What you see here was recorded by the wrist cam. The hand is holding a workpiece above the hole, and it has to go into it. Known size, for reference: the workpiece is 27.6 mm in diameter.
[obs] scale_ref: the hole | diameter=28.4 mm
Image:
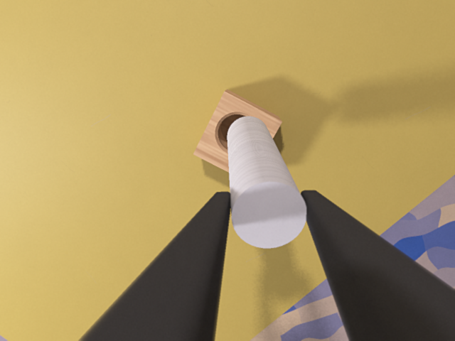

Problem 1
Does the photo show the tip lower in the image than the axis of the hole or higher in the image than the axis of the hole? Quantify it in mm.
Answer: higher, 2 mm
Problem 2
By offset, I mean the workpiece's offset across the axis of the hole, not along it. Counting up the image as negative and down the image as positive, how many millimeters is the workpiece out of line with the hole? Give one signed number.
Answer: -2 mm
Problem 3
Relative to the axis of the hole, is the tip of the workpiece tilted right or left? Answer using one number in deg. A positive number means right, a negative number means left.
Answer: -4
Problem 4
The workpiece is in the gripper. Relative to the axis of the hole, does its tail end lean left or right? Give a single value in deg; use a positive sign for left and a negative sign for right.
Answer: -4
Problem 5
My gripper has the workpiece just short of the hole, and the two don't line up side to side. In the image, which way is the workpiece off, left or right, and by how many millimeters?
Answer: Right, 8 mm
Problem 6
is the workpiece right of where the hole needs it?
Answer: yes
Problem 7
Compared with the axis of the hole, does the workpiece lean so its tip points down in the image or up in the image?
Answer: up
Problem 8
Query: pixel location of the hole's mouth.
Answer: (236, 134)
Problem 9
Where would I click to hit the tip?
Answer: (248, 136)
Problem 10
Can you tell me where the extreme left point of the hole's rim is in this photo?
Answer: (217, 133)
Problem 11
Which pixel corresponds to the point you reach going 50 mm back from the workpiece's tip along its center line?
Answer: (254, 162)
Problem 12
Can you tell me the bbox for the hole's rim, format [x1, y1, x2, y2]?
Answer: [217, 114, 256, 152]
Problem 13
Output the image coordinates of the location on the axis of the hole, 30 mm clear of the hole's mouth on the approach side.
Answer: (235, 142)
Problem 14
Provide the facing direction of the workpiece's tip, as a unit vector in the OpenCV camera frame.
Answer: [-0.02, -0.36, 0.93]
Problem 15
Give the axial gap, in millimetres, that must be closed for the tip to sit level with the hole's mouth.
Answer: Unclear when looking along the axis: roughly 8 to 34 mm. A side view would settle it.
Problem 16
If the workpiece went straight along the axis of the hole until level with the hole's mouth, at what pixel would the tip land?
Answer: (248, 130)
